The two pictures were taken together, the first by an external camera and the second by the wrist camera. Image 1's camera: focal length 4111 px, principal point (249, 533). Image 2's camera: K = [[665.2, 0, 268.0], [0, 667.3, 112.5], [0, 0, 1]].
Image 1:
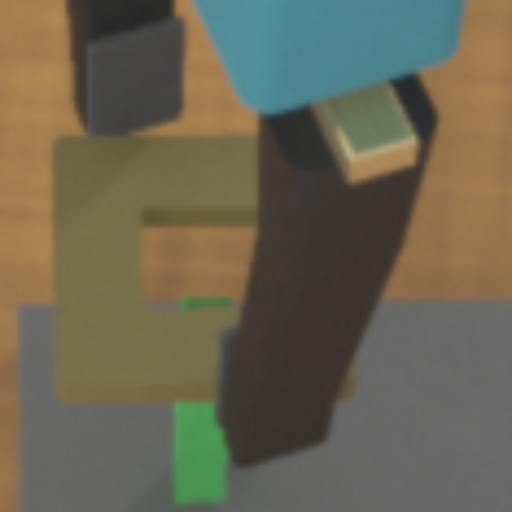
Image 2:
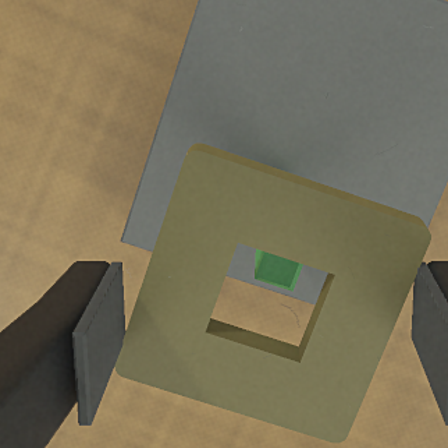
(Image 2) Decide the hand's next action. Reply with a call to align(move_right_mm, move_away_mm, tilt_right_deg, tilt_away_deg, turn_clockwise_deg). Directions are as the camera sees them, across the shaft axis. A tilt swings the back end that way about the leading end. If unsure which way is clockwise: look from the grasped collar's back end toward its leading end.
align(2.4, -0.3, 0, 0, 0)
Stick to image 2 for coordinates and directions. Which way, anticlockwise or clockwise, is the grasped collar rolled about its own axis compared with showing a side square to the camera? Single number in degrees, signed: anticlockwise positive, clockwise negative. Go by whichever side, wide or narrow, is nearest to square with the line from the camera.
-20
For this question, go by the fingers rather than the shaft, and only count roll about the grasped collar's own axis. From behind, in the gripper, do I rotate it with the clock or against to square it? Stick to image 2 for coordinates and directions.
against
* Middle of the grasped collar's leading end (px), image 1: (201, 276)
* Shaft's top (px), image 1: (207, 315)
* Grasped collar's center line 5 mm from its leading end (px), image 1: (202, 259)
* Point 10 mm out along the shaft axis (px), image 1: (208, 282)
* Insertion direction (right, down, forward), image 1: [-0.04, 0.50, 0.87]
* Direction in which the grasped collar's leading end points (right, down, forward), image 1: [-0.04, 0.50, 0.87]
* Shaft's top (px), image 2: (280, 269)
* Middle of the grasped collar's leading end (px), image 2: (269, 289)
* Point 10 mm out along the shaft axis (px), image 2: (281, 292)
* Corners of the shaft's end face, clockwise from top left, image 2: (271, 251), (300, 260), (289, 287), (261, 278)
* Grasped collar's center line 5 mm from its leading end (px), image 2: (269, 302)
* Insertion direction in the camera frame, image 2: [0.00, -0.21, 0.98]
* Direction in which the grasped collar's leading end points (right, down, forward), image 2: [0.00, -0.20, 0.98]
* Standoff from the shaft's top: 8 mm
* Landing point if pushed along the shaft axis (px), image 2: (269, 271)
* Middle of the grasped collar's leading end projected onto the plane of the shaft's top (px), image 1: (200, 304)
